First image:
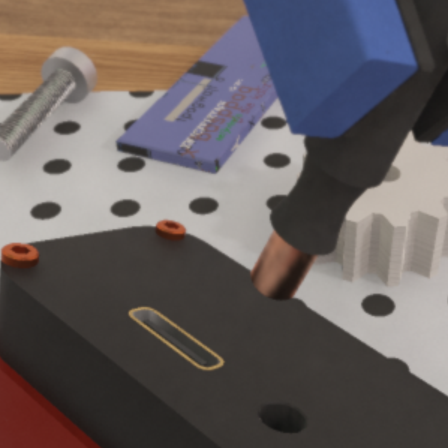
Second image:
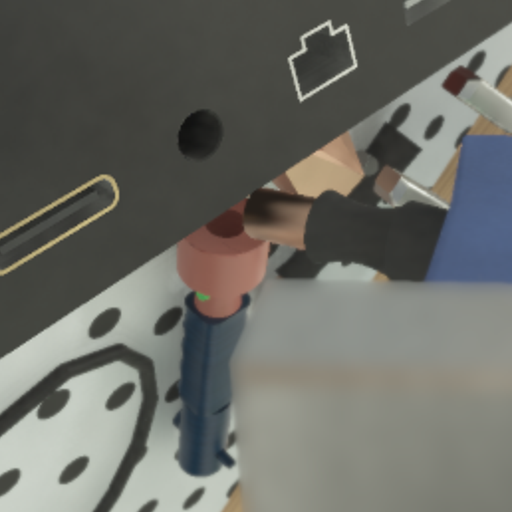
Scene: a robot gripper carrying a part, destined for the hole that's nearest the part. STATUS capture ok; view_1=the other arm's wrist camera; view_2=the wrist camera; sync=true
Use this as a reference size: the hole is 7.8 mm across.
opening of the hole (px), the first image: [283, 416]
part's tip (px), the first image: [272, 283]
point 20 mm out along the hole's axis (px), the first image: [316, 308]
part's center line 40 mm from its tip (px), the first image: [409, 44]
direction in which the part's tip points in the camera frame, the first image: [-0.43, 0.65, 0.63]
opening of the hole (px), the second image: [200, 135]
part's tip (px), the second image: [257, 212]
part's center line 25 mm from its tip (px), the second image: [417, 245]
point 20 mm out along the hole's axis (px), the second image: [284, 170]
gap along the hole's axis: 21 mm
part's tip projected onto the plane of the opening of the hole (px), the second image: [169, 172]
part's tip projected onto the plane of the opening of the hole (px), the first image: [241, 398]
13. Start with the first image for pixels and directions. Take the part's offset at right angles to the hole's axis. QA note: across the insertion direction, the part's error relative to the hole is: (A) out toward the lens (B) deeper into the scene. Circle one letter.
B
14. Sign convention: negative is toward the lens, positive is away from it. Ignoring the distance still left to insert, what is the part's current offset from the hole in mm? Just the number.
2
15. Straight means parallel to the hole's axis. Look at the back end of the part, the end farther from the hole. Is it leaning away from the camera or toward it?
Toward it
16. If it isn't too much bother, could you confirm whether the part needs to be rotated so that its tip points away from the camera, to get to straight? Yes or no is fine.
No
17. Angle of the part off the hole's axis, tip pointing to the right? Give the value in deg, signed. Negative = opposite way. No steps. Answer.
-12
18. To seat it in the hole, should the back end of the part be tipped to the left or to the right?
left
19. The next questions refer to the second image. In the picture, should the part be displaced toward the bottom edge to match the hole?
No
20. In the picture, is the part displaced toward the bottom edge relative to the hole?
Yes
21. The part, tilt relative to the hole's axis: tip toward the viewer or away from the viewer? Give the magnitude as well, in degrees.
toward, 14 deg
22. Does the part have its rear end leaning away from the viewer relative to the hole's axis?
yes
